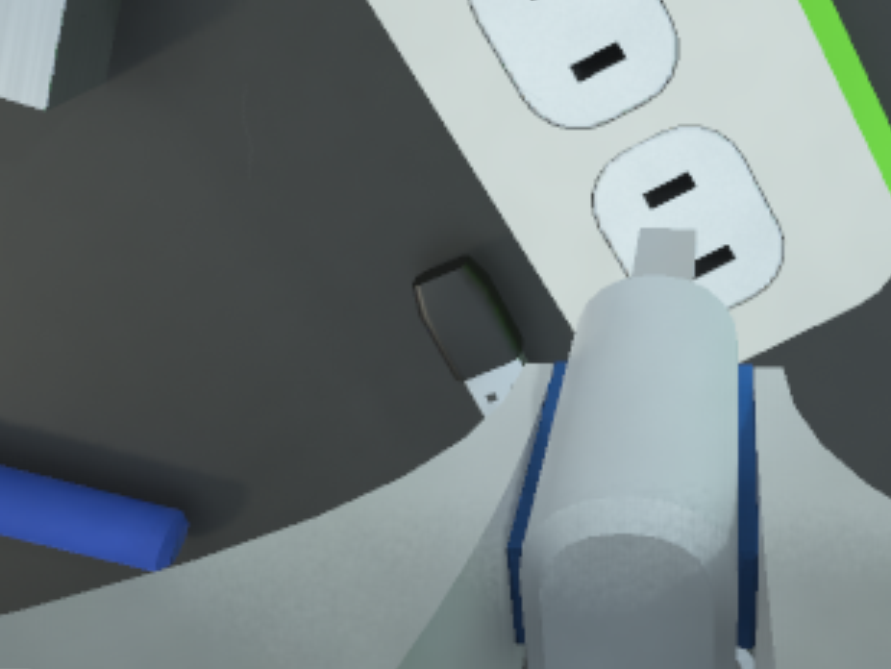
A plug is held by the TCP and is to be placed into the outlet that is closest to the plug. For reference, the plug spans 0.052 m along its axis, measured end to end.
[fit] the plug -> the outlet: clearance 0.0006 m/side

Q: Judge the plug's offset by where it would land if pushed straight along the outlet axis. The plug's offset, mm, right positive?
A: -3.3 mm

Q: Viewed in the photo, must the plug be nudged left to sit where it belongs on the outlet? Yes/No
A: No

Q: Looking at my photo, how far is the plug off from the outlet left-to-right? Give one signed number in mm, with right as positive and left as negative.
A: -3.3 mm

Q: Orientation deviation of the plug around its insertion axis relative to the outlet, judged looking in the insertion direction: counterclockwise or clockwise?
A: clockwise

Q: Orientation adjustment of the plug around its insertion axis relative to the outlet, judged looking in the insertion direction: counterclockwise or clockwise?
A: counterclockwise

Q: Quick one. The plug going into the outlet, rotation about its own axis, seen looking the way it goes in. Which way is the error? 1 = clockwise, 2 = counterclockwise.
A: 1

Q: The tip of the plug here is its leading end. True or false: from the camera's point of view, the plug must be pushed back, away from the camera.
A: True

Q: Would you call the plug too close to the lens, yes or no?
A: Yes

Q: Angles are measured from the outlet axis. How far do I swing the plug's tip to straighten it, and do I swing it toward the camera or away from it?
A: 6°, away from the camera

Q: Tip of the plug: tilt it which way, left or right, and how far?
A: 5° to the left
